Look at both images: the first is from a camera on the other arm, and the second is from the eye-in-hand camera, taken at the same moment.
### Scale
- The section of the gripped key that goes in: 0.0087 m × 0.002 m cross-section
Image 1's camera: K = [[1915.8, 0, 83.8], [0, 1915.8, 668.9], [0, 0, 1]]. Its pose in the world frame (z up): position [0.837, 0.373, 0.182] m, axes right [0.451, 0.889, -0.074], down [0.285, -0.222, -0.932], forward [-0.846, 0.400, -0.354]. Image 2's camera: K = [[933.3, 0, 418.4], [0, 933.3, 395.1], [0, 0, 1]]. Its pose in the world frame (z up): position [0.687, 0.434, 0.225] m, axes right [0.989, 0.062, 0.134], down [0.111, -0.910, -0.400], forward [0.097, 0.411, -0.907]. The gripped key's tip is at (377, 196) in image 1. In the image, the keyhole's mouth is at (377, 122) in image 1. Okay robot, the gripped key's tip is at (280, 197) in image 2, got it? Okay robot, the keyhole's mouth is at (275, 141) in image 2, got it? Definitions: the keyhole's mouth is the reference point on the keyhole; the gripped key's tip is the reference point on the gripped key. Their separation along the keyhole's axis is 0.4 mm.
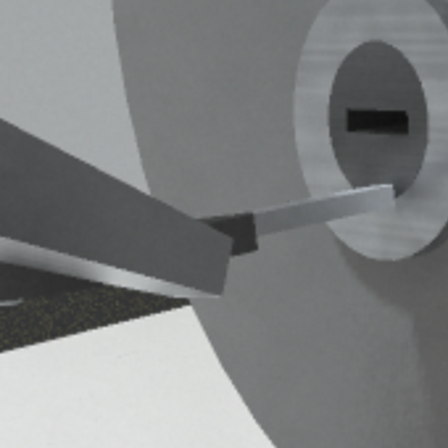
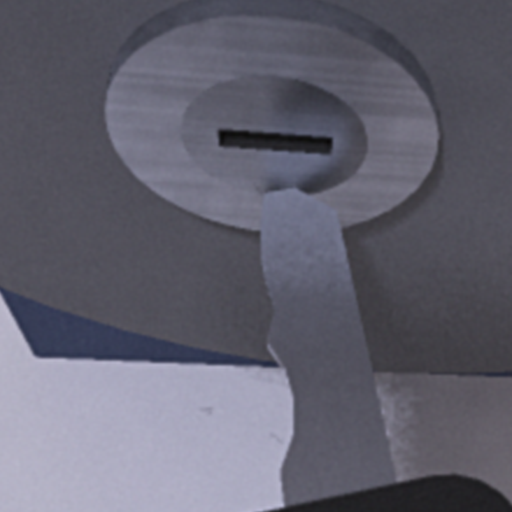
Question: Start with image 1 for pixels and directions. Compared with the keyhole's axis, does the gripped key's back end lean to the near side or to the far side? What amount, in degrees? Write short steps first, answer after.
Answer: Leading end at (377, 196)
30 mm back along its center line: (157, 242)
If it were straight, that would be at (113, 239)
The difference has a component of 36.8 px to the near side
At about 6.08 px/mm, that's 36.8 / 6.08 = 6.1 mm
Its back end leans asin(6.1 / 30) = 12° that way, so its leading end points to the far side
Answer: 12° to the near side

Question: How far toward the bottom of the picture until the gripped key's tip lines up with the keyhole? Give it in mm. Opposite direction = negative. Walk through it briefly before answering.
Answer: Leading end at (377, 196), keyhole at (377, 122)
Gap along the axis ≈ 0.4 mm
Pushed straight in, it lands at (381, 195)
Its miss has a component of 73.3 px toward the bottom of the picture
Scale that way ≈ 10.8 px/mm
Offset = 73.3 / 10.8 = 6.8 mm
Answer: -6.8

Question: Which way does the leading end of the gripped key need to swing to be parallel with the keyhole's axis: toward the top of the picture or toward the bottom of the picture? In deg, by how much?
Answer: 1° down

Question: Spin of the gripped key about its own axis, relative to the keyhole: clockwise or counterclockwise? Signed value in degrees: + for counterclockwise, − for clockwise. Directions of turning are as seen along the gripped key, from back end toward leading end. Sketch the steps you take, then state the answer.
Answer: Across its leading end, its midline runs from (376, 185) to (379, 206)
Matched to the keyhole, that would run from (377, 185) to (377, 206)
So it's rolled about 8° counterclockwise
Answer: +8

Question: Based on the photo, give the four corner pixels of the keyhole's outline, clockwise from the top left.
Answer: (346, 108), (408, 111), (408, 136), (347, 132)

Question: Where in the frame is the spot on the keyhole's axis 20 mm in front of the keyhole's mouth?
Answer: (203, 146)

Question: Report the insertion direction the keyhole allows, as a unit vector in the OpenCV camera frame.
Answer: [0.85, -0.24, 0.47]

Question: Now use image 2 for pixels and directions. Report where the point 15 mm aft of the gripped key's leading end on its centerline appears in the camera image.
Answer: (311, 350)

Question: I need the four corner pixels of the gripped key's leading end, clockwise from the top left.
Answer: (264, 193), (294, 187), (297, 200), (267, 206)

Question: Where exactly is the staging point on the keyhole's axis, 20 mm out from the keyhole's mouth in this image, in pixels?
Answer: (263, 368)

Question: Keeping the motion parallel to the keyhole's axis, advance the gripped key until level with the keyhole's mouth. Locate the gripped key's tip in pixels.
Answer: (281, 192)

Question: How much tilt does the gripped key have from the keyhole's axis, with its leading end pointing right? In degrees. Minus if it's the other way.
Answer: -12

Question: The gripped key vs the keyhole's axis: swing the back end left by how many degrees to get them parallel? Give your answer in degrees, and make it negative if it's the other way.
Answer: +12

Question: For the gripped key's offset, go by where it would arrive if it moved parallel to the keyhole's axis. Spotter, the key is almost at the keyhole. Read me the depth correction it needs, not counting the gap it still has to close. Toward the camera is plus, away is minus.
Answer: +6.8 mm

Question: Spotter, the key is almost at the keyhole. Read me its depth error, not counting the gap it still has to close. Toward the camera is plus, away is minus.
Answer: -6.8 mm
